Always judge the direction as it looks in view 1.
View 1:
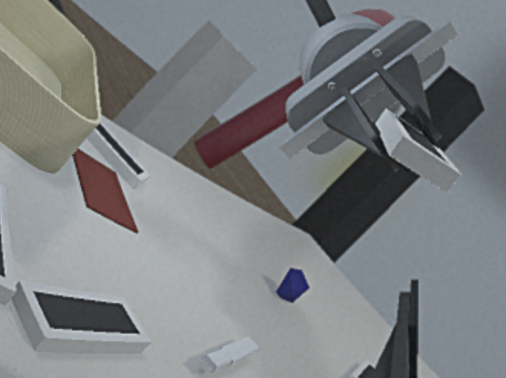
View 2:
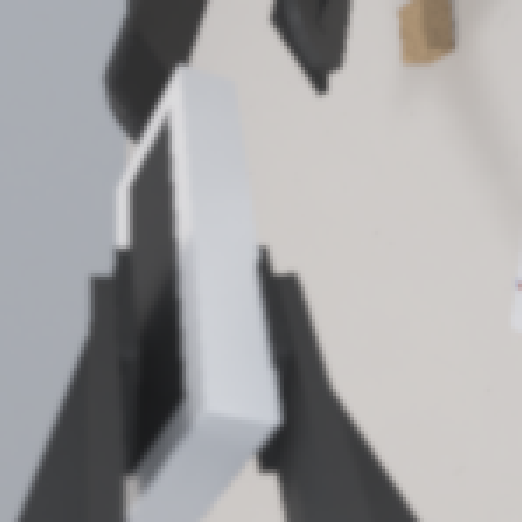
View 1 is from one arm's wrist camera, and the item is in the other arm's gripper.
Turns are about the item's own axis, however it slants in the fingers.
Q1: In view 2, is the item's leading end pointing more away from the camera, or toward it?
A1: away
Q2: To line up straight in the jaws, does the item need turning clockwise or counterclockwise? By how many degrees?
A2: 19° clockwise
